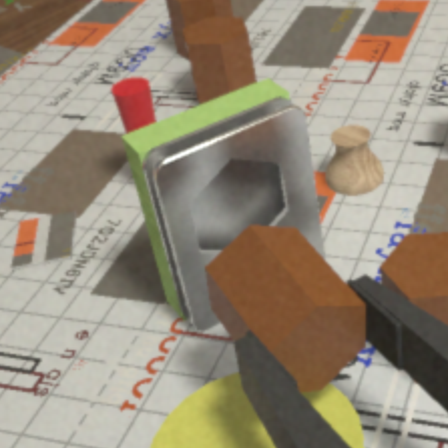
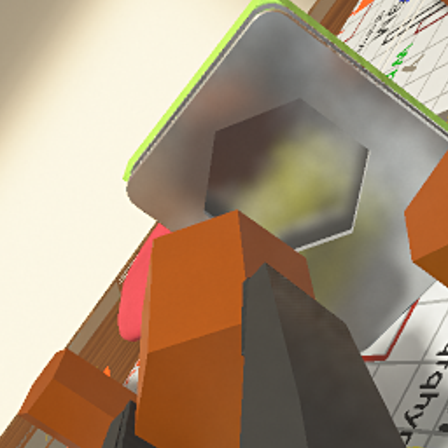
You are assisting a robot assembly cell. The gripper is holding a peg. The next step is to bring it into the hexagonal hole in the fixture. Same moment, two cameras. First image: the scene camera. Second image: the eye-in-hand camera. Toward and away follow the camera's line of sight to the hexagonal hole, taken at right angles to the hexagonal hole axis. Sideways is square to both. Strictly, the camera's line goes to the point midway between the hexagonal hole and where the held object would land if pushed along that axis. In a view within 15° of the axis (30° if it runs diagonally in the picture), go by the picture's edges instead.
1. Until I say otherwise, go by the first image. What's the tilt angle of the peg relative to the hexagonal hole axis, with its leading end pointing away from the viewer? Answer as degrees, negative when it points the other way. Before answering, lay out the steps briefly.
If it were straight, the peg would be seen about 45° from end-on
It's seen about 50° from end-on
Its tail end leans 50 - 45 = 5° away from the viewer, so its leading end points toward the viewer
Answer: -5

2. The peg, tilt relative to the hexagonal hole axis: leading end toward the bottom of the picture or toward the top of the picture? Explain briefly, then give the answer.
Leading end at (253, 267)
30 mm back along its center line: (303, 330)
If it were straight, that would be at (306, 320)
The difference has a component of 9.1 px toward the bottom of the picture
At about 3.56 px/mm, that's 9.1 / 3.56 = 2.6 mm
Its tail end leans asin(2.6 / 30) = 5° that way, so its leading end points toward the top of the picture
Answer: up

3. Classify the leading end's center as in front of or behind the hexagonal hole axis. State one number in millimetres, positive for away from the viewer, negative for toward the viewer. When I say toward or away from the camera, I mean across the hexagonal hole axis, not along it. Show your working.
The first image: leading end at (253, 267), hexagonal hole at (241, 207)
The second image: leading end at (222, 285), hexagonal hole at (284, 183)
Let g be the gap along the axis, d the offset away from the first image's camera, and s the offset downward in the first image
s ≈ 11.2 mm
In the first image it looks 15.6 mm out along the axis: 0.66 g + 0.75 d - 0.02 s = 15.6
In the second image it looks -14.9 mm across the axis (right is positive): 0.95 d - 0.32 s = -14.9
Solving: g = 37.5 mm, d = -11.9 mm
Answer: -11.9
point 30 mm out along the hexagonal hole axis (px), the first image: (285, 249)
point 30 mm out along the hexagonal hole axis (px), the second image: (290, 233)
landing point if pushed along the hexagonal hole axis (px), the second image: (225, 216)
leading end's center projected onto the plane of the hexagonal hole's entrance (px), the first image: (198, 212)
